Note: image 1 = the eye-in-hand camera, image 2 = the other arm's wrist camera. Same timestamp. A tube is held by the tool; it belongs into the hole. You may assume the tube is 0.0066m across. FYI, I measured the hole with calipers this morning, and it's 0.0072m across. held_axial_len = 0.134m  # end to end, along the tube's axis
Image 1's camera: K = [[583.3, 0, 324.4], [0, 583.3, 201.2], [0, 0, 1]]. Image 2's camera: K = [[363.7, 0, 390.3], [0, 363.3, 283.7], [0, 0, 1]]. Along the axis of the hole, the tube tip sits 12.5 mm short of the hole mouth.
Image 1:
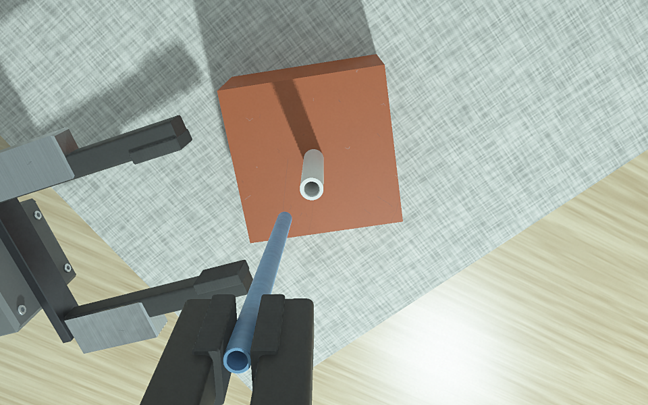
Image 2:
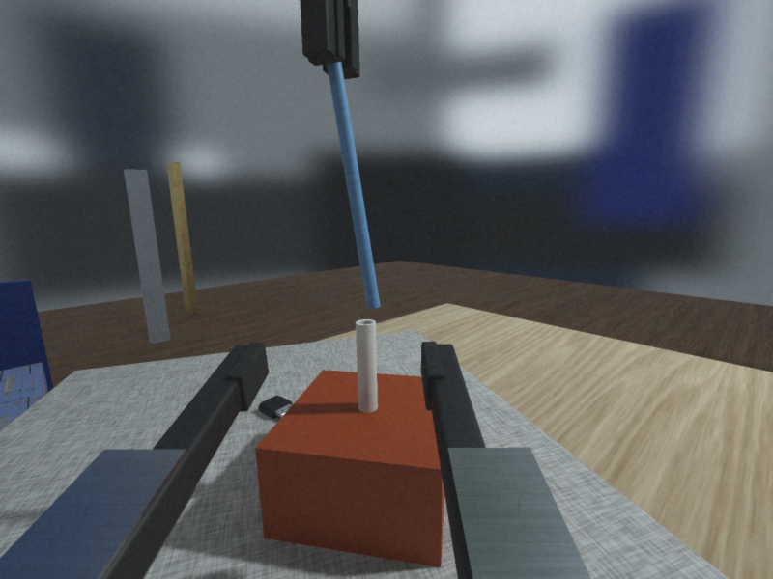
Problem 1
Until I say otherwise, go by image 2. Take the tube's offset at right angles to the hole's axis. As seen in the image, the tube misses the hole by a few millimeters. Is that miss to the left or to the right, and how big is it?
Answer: To the right, 4.4 mm
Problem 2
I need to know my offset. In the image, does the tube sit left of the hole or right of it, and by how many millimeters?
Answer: Right of it, 4.4 mm
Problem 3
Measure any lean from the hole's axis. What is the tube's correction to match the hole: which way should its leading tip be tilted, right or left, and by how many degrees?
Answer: Left, 8 degrees
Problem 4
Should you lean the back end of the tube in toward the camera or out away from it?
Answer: toward
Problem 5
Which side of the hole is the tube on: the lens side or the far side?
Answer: the lens side
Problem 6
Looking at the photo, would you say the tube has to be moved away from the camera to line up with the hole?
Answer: Yes
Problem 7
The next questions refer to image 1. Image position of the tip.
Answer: (284, 218)
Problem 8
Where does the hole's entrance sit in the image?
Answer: (311, 189)
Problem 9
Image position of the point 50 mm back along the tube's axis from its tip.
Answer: (273, 251)
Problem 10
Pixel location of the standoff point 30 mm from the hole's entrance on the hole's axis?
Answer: (310, 212)
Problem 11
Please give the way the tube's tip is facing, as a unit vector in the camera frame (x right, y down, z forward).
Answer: [0.01, -0.21, 0.98]
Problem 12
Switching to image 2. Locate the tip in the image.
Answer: (373, 306)
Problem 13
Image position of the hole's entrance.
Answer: (365, 322)
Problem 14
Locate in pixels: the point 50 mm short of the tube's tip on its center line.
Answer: (357, 206)
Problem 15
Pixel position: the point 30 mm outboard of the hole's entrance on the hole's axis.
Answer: (364, 268)
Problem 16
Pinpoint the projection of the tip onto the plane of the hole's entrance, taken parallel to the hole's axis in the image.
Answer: (374, 330)
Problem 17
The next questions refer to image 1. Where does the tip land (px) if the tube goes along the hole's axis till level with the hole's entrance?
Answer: (286, 208)
